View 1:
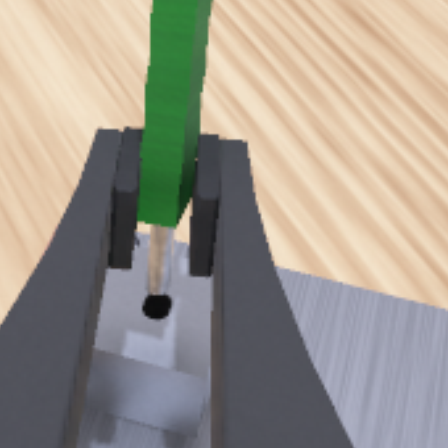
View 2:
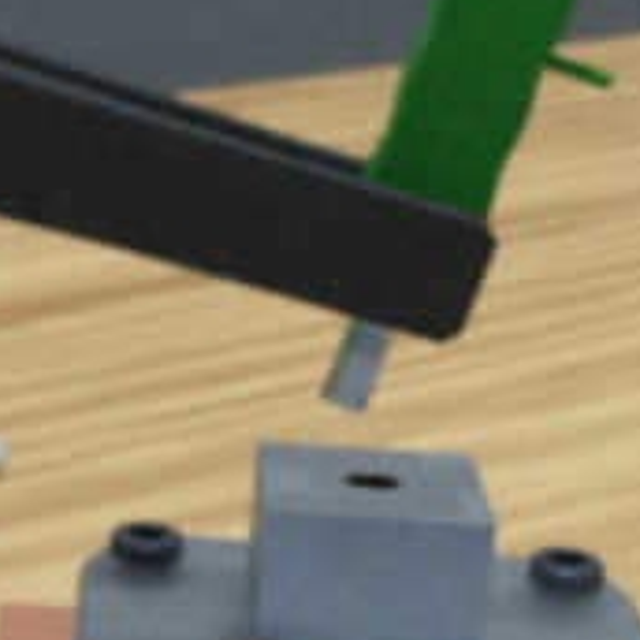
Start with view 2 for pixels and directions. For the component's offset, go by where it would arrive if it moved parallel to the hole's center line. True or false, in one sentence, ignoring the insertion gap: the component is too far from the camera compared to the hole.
False, it is not too far from the camera.
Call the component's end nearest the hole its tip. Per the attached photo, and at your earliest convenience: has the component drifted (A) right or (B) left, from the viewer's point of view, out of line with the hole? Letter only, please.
B
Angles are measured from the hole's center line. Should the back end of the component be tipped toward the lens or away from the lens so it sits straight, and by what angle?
Toward the lens, 6°
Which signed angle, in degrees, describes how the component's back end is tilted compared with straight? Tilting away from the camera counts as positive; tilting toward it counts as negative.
+6°
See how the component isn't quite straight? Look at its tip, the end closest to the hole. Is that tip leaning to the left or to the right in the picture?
Left
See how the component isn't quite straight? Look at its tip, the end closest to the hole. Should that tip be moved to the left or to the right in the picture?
Right
